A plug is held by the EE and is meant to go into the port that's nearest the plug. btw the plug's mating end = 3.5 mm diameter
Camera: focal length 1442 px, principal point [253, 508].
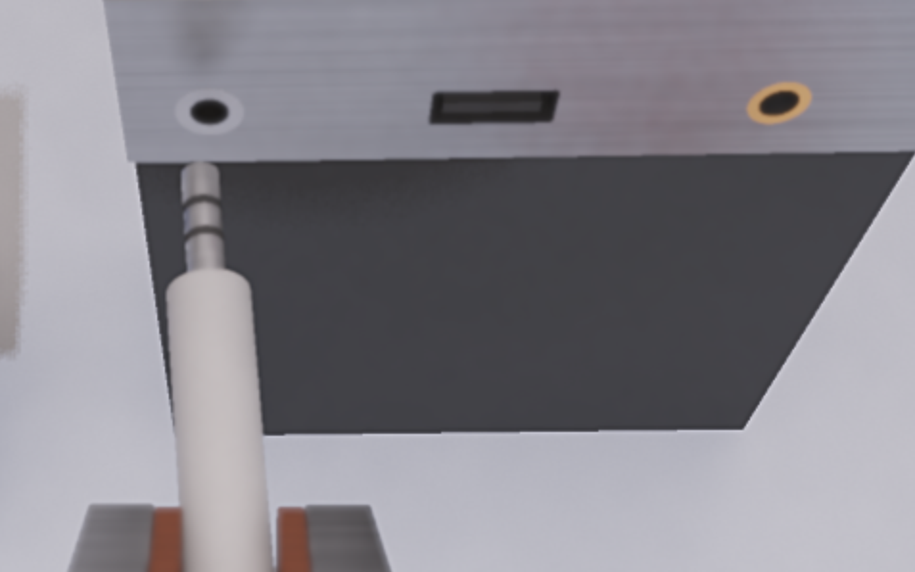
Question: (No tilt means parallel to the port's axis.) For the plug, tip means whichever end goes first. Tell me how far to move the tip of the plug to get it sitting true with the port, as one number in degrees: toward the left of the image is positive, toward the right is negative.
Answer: -4.0°

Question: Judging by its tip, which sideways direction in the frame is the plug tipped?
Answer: Left

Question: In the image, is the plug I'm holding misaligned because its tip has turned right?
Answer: No

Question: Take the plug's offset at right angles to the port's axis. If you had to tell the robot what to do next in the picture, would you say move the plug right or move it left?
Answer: I'd say move it right.
